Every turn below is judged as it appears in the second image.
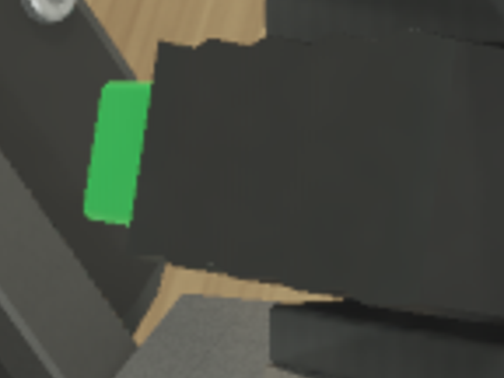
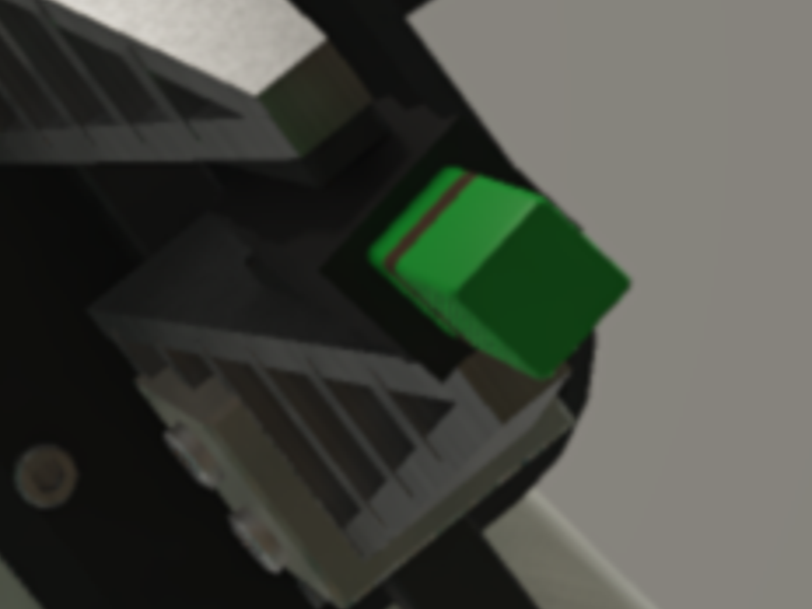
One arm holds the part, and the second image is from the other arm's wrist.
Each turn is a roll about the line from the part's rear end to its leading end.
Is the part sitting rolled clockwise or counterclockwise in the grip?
Counterclockwise
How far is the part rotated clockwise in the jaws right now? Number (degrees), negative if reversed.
-10
